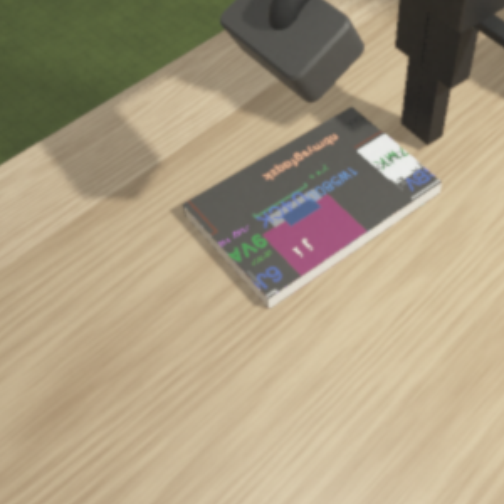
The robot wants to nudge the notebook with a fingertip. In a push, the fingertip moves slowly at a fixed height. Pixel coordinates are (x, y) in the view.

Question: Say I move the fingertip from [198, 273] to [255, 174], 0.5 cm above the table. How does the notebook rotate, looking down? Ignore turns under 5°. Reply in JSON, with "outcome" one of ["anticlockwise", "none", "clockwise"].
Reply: {"outcome": "clockwise"}
